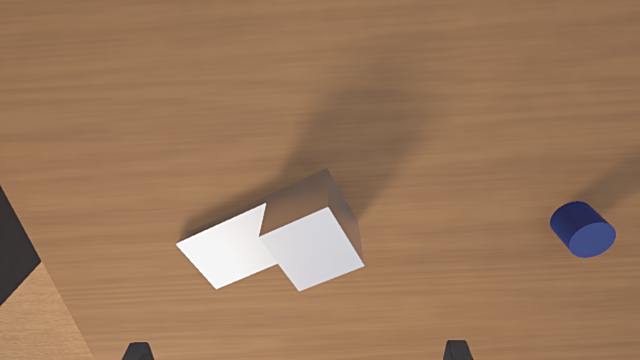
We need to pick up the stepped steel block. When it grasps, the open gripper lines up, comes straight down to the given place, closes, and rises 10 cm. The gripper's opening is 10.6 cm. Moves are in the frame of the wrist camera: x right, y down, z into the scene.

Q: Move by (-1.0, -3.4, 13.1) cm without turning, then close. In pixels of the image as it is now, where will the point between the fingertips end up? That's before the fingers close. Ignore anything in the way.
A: (293, 220)

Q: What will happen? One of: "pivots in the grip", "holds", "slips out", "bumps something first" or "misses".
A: pivots in the grip
